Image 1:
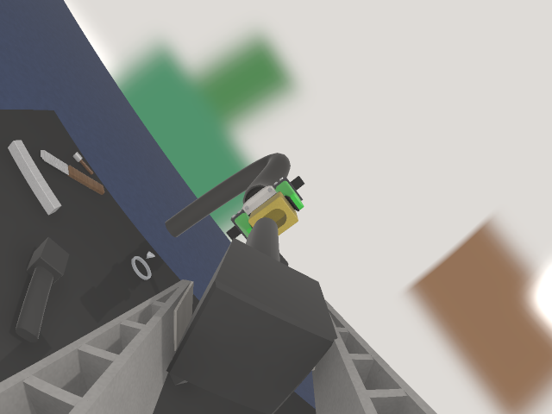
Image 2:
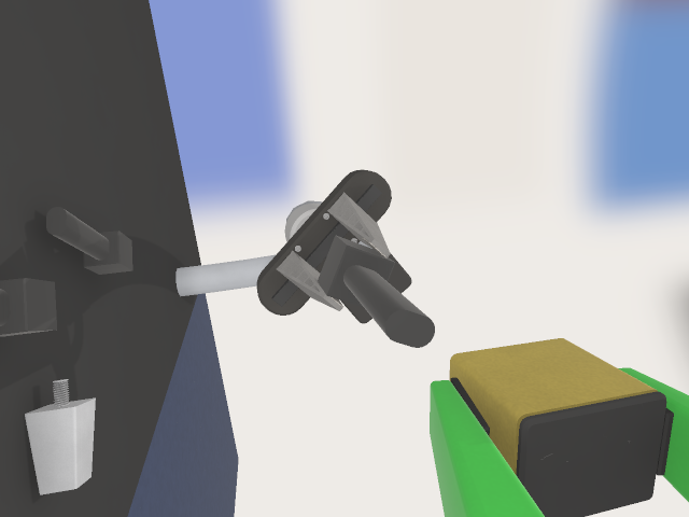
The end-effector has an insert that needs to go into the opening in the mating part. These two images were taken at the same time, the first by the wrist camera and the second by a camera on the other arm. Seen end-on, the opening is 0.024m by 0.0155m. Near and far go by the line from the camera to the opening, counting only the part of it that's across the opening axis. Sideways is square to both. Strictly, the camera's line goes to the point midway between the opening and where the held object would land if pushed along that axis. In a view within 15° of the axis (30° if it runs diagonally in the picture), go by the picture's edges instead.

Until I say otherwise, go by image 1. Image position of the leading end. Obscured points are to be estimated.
(262, 235)
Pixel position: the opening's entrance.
(273, 220)
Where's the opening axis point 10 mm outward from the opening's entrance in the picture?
(273, 223)
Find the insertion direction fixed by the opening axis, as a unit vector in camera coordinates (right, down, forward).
[0.02, -0.20, 0.98]
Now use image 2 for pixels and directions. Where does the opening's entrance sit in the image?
(507, 389)
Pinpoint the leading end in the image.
(410, 329)
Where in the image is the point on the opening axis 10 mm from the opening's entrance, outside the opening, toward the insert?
(487, 372)
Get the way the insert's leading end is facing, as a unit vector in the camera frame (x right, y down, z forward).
[0.23, 0.21, -0.95]
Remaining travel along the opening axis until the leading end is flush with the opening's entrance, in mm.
70 mm
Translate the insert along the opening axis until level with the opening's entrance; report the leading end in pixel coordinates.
(507, 423)
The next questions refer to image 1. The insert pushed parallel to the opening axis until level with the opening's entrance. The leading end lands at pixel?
(266, 210)
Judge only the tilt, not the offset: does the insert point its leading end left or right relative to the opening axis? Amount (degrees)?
1° left
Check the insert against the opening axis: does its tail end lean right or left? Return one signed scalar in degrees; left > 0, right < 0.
-1
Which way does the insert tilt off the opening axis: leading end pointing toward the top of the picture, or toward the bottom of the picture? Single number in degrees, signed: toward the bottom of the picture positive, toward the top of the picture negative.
1
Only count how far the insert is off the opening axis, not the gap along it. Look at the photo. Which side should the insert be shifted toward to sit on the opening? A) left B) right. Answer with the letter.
B
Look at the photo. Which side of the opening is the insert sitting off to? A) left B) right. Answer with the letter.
A
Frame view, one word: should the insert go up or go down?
down
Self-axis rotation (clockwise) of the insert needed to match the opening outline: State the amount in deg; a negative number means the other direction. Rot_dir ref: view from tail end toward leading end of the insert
24
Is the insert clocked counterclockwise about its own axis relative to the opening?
yes
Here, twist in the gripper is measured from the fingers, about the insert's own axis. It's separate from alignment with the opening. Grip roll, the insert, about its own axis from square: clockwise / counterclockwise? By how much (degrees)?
21° clockwise
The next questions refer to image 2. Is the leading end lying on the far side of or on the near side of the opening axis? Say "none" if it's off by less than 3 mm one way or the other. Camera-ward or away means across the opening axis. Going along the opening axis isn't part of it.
far side
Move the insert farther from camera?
No
